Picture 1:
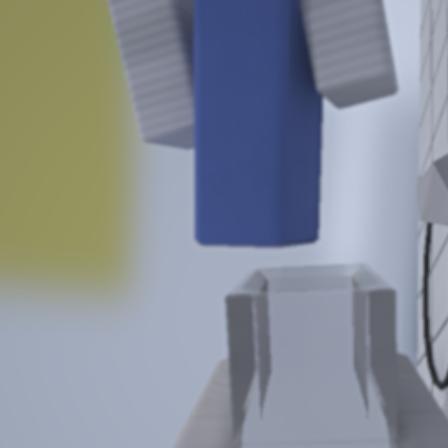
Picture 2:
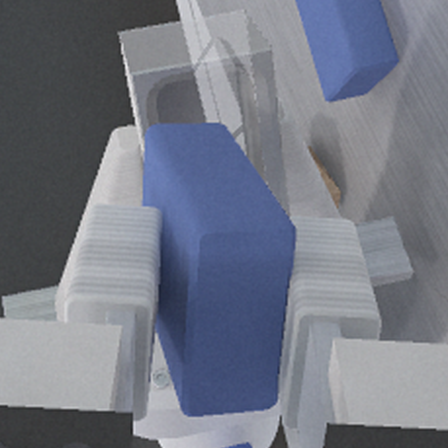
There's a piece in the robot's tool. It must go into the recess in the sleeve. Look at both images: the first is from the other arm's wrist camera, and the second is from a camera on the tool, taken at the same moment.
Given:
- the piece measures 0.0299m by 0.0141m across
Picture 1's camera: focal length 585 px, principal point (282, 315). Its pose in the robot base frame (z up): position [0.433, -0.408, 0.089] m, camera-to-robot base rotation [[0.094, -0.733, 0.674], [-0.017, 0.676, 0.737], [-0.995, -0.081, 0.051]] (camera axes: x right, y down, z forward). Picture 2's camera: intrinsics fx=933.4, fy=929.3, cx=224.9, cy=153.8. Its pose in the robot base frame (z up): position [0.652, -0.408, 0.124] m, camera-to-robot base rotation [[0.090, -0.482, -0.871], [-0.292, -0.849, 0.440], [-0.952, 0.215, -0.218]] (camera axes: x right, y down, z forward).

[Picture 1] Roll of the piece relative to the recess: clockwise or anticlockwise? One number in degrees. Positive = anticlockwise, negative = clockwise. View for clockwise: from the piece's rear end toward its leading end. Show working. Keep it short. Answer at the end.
Across its leading end, its midline runs from (229, 243) to (299, 245)
Matched to the recess, that would run from (227, 243) to (300, 245)
So it's rolled about 12° clockwise
Answer: -12
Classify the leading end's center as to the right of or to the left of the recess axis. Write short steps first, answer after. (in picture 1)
Leading end at (264, 244), recess at (309, 275)
Gap along the axis ≈ 5.9 mm
Pushed straight in, it lands at (265, 279)
Its miss has a component of 43.9 px to the left
Scale that way ≈ 5.78 px/mm
Offset = 43.9 / 5.78 = 7.6 mm
Answer: Left
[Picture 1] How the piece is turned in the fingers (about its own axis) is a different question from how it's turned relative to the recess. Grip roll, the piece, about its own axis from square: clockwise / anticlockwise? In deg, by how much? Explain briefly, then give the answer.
Across its leading end, its midline runs from (229, 243) to (299, 245)
Square in the fingers, that would run from (229, 243) to (299, 245)
So it's rolled about 0°
Answer: 0°
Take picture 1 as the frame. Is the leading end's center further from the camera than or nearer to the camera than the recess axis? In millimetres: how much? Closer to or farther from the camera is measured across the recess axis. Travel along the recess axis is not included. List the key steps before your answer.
Picture 1: leading end at (264, 244), recess at (309, 275)
Picture 2: leading end at (182, 203), recess at (217, 166)
Let g be the gap along the axis, d the offset away from picture 1's camera, and s the offset to the right in picture 1
s ≈ -7.6 mm
In picture 1 it looks 5.6 mm out along the axis: 0.99 g + 0.11 d = 5.6
In picture 2 it looks 3.6 mm out along the axis: 0.46 g - 0.88 d + 0.16 s = 3.6
Solving: g = 5.9 mm, d = -2.4 mm
Answer: 2.4 mm nearer
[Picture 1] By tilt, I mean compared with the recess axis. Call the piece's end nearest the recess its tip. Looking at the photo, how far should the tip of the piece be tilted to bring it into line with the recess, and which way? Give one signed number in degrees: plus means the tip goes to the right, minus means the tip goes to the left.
4°
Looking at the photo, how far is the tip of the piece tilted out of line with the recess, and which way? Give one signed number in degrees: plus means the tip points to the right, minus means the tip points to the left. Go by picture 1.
-4°
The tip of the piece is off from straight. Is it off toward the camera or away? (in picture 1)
toward
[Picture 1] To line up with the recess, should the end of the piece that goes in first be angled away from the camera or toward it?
away
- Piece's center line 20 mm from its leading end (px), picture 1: (266, 121)
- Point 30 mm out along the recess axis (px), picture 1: (303, 95)
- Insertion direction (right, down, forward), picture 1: [0.04, 0.98, 0.18]
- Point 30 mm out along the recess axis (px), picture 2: (252, 252)
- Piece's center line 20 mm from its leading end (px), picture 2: (207, 258)
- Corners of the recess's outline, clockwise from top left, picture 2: (154, 89), (253, 71), (273, 236), (182, 255)
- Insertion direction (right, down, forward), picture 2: [-0.18, -0.41, 0.89]
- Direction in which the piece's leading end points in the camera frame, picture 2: [-0.24, -0.37, 0.90]
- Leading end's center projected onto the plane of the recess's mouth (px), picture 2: (177, 188)
